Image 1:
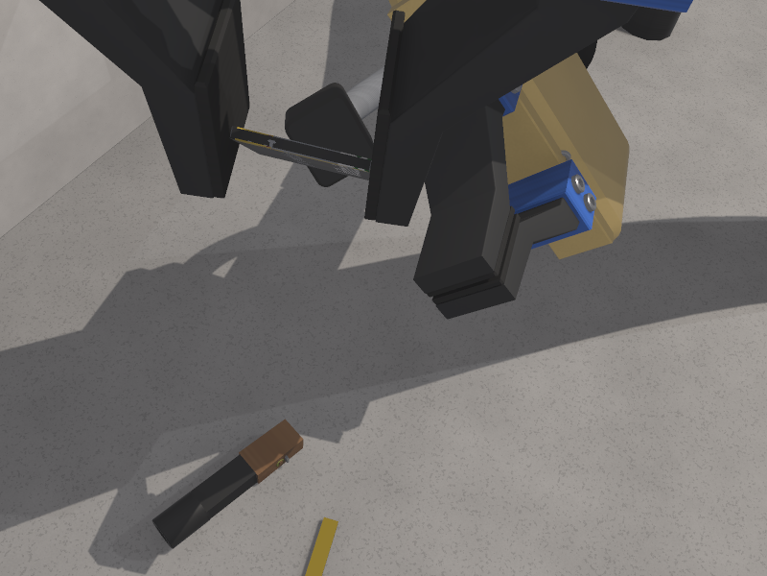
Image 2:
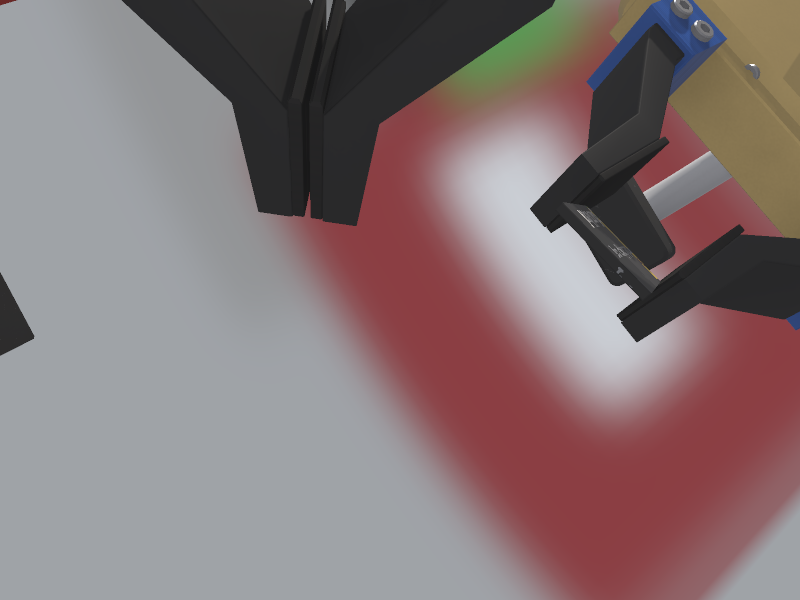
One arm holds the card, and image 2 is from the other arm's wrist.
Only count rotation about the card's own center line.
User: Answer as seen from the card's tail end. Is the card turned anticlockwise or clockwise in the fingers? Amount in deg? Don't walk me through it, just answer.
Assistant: 5° clockwise
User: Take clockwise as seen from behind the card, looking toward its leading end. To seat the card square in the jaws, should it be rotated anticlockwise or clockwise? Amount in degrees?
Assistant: 5° anticlockwise
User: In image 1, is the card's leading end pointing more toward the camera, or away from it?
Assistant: Away
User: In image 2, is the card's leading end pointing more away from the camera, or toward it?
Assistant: Toward
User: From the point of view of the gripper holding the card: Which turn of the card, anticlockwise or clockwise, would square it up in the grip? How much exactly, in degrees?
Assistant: 5° anticlockwise
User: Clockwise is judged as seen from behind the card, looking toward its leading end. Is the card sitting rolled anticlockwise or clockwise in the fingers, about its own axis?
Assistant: Clockwise
